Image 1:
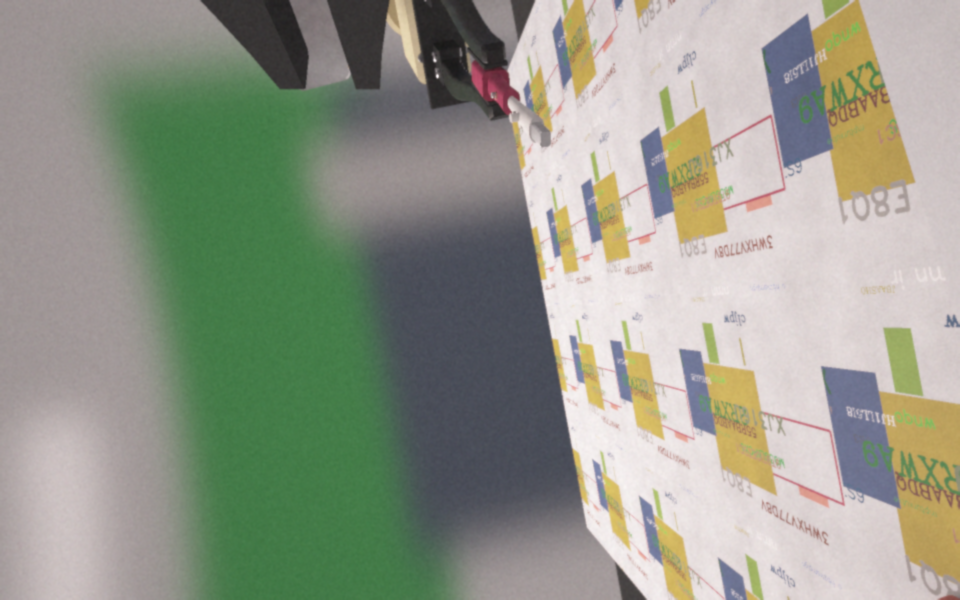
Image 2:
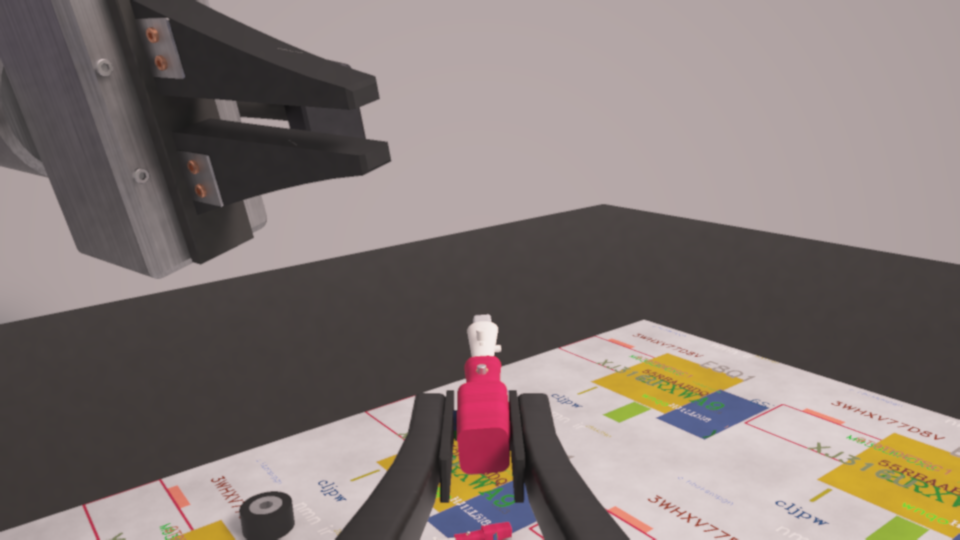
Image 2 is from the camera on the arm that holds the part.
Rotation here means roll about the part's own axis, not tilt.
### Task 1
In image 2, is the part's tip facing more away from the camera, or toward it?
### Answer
Away
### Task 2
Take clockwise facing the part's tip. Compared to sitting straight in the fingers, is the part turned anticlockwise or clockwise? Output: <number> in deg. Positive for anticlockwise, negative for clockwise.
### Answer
-5
